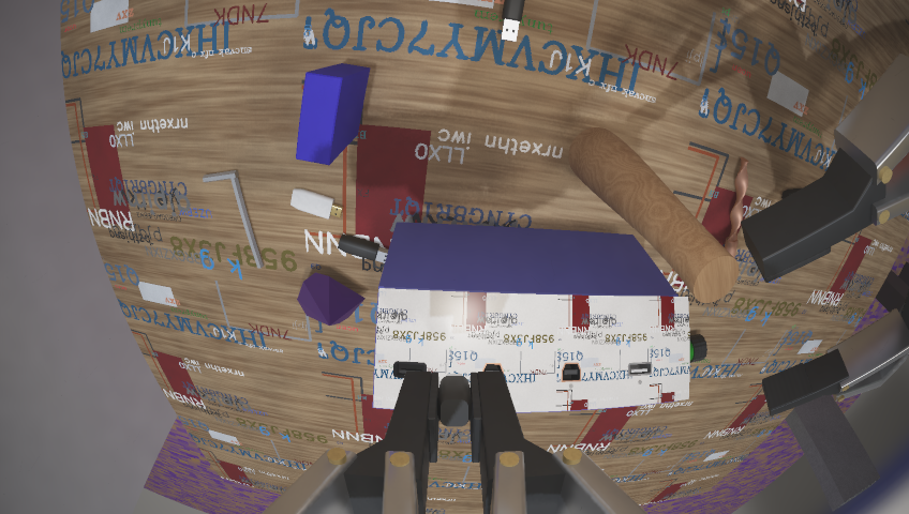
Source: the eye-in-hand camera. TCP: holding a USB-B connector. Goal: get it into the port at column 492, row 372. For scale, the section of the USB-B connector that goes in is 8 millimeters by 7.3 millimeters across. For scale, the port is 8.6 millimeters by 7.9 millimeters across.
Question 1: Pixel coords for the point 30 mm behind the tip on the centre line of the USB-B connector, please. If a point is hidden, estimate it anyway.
(454, 404)
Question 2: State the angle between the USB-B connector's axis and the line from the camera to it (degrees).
14 degrees
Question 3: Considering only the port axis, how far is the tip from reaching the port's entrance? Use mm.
Hard to tell when looking along the axis: probably 16 to 35 mm. A side view would settle it.
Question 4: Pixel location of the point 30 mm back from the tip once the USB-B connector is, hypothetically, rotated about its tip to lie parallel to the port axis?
(458, 391)
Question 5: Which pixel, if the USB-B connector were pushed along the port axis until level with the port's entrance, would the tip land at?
(452, 377)
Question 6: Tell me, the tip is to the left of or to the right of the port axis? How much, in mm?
Left, 18.3 mm
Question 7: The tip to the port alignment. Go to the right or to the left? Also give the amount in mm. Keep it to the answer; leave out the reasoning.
Right, 18.3 mm
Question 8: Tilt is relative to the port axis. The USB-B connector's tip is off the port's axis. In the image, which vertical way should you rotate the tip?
Down
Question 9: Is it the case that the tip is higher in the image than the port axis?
No
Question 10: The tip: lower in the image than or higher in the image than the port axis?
Lower
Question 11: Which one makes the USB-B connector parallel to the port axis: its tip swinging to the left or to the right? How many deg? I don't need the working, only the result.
Left, 2 degrees
